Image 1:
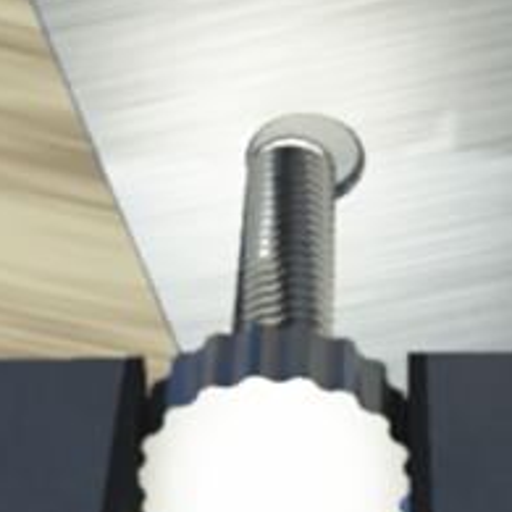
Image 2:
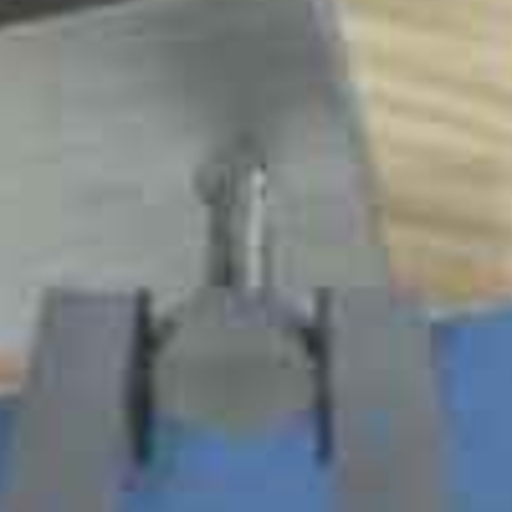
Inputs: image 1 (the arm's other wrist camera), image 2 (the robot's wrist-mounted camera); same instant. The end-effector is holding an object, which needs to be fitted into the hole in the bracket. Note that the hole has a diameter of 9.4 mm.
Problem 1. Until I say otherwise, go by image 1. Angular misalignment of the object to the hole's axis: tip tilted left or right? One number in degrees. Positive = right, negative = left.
+0.8

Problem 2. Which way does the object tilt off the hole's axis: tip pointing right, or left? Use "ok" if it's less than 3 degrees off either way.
ok

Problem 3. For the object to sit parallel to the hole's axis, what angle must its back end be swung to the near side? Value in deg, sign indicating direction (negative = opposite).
-2.4

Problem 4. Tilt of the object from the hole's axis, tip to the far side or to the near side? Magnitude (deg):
Far side, 2.4 degrees

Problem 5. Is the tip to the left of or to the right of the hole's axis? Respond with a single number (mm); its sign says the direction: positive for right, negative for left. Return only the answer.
-1.1

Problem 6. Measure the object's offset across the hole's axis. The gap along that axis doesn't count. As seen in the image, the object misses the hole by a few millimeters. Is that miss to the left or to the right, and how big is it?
To the left, 1.1 mm

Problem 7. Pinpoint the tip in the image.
x=291, y=170

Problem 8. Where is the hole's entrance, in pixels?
x=304, y=160

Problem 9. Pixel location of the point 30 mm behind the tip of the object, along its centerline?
x=277, y=420

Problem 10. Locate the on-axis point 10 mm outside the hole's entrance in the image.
x=303, y=238

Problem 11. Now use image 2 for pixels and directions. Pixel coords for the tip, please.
x=242, y=188

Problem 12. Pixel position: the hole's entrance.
x=234, y=183

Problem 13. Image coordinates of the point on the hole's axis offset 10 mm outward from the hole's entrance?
x=230, y=226

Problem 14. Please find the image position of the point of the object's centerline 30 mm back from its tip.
x=235, y=343

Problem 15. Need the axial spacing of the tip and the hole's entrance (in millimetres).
1.3 mm

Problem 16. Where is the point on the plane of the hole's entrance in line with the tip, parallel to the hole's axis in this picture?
x=242, y=183

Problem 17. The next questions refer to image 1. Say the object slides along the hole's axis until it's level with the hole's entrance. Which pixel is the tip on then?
x=291, y=161

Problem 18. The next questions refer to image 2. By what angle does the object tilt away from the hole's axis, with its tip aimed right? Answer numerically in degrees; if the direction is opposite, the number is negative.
-0.9
